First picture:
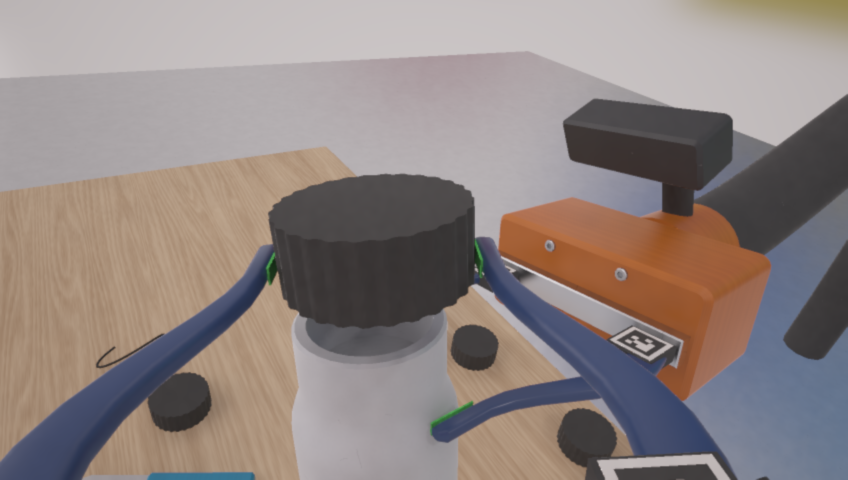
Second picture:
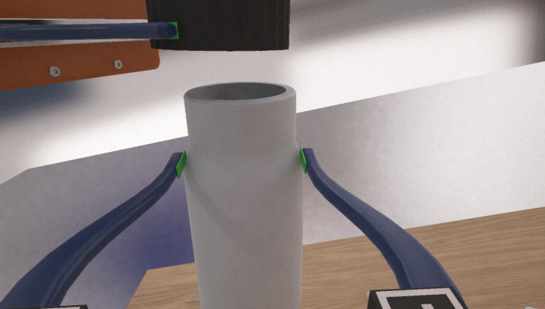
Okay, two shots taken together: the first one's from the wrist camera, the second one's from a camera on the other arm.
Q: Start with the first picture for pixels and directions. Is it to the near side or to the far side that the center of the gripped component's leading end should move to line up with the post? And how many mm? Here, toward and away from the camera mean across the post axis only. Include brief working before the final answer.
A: The first picture: leading end at (379, 275), post at (370, 317)
The second picture: leading end at (221, 47), post at (240, 90)
Let g be the gap along the axis, d the offset away from the first picture's camera, and s the offset to the right in the first picture
s ≈ 3.3 mm
In the first picture it looks 10.7 mm out along the axis: 0.85 g + 0.53 d - 0.01 s = 10.7
In the second picture it looks -6.1 mm across the axis (right is positive): 0.83 d - 0.56 s = -6.1
Solving: g = 15.8 mm, d = -5.1 mm
=> 5.1 mm to the far side
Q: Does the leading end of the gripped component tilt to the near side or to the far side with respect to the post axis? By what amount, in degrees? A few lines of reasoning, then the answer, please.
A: Leading end at (379, 275)
20 mm back along its center line: (372, 203)
If it were straight, that would be at (375, 203)
The difference has a component of 0.4 px to the far side
At about 1.36 px/mm, that's 0.4 / 1.36 = 0.3 mm
Its tail end leans asin(0.3 / 20) = 1° that way, so its leading end points to the near side
=> 1° to the near side
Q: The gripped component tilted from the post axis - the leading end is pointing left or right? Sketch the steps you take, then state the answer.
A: Leading end at (379, 275)
20 mm back along its center line: (372, 203)
If it were straight, that would be at (375, 203)
The difference has a component of 2.8 px left
At about 4.08 px/mm, that's 2.8 / 4.08 = 0.7 mm
Its tail end leans asin(0.7 / 20) = 2° that way, so its leading end points right
=> right
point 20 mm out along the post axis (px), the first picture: (365, 253)
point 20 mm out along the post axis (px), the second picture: (237, 35)
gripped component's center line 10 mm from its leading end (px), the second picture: (220, 18)
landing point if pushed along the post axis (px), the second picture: (224, 90)
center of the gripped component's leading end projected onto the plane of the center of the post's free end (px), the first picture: (382, 326)
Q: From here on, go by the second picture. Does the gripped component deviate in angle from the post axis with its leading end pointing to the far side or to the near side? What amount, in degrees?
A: 1° to the near side
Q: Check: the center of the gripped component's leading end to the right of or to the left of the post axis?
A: left
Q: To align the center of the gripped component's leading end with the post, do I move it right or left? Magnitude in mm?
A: 6.1 mm right
